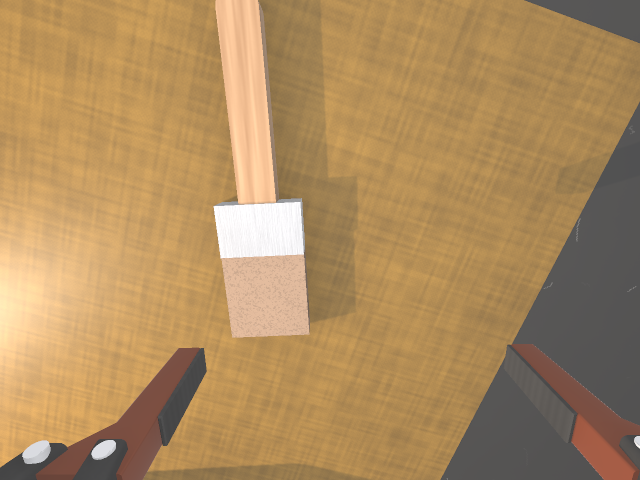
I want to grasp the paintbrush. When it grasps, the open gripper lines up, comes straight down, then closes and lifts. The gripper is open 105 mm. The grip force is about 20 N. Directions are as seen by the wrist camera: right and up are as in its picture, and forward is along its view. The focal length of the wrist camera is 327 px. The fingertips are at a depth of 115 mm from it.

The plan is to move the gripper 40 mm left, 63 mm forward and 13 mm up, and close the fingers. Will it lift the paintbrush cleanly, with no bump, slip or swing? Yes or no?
Yes

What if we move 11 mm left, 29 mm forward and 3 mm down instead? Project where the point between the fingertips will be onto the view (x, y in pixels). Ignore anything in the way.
[322, 340]

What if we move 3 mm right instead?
[363, 357]
